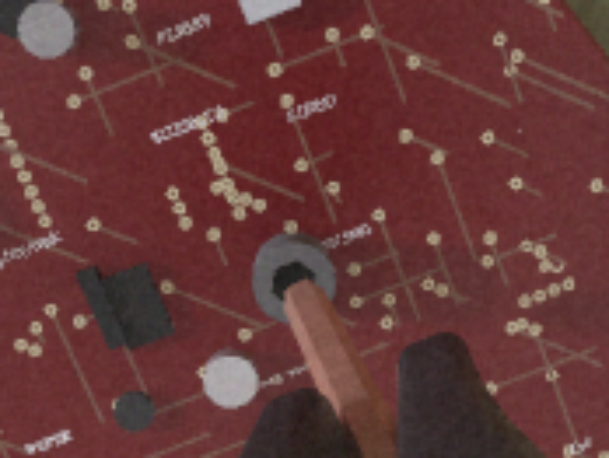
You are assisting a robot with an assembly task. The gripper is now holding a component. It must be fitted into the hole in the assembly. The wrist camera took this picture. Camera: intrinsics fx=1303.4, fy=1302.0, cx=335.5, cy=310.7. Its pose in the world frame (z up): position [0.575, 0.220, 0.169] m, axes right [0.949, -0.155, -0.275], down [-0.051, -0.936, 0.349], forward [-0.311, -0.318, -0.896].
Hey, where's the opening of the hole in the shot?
[294, 283]

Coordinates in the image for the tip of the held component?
[303, 298]

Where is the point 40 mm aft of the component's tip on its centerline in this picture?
[366, 427]

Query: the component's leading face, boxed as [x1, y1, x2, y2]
[283, 278, 323, 319]

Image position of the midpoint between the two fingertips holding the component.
[380, 418]

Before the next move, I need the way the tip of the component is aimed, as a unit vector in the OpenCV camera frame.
[-0.17, -0.30, 0.94]

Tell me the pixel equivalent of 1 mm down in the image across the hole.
8.0

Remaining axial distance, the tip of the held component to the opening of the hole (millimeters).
Can't tell exactly from nearly end-on: probably 0 to 17 mm. A side view would settle it.

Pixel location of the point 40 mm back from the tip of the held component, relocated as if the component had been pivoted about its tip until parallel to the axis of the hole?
[311, 401]

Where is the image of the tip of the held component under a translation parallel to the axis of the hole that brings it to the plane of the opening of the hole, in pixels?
[303, 293]

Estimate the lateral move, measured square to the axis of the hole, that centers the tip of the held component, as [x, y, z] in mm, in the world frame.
[-0.9, 1.4, 0.2]

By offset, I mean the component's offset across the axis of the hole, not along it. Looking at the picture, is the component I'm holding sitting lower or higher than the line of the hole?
lower

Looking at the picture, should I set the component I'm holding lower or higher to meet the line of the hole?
higher

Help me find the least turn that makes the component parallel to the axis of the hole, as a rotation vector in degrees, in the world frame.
[-5, -6, 2]

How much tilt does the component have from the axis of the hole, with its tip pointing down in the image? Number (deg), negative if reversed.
-3.9

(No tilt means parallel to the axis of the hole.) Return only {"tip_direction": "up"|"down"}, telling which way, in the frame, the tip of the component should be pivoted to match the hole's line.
{"tip_direction": "down"}

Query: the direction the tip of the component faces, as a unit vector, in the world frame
[-0.43, 0.01, -0.90]

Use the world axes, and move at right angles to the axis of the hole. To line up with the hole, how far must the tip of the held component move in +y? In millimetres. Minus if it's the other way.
1

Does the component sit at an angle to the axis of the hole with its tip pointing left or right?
left

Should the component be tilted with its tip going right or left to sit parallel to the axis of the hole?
right
